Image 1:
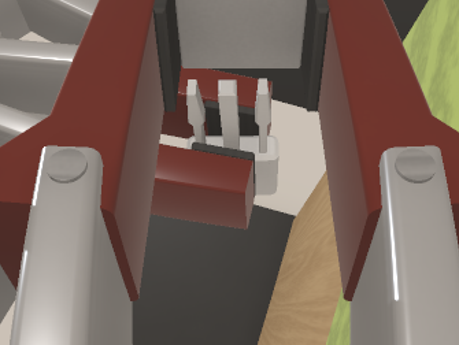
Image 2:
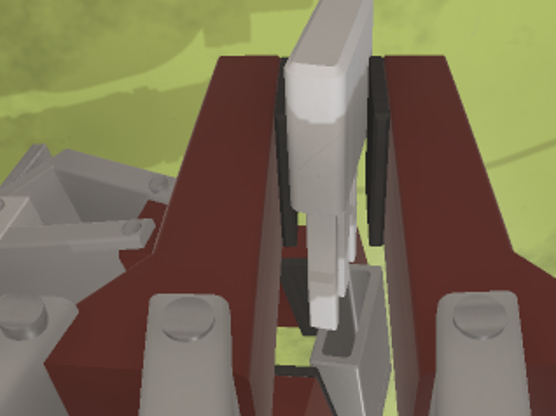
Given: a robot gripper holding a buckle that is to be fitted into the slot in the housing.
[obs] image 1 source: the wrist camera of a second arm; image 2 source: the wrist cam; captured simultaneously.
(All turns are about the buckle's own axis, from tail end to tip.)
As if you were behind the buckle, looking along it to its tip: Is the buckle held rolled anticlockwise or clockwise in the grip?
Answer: Clockwise

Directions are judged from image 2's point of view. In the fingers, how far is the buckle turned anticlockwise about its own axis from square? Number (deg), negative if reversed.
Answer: -11.9

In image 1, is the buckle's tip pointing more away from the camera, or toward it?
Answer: Toward

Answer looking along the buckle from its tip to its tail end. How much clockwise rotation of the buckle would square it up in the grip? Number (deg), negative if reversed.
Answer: 11.9

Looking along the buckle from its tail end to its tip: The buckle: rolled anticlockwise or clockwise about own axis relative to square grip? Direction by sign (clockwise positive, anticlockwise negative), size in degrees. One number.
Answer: 11.9

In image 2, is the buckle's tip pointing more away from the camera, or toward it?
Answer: Away
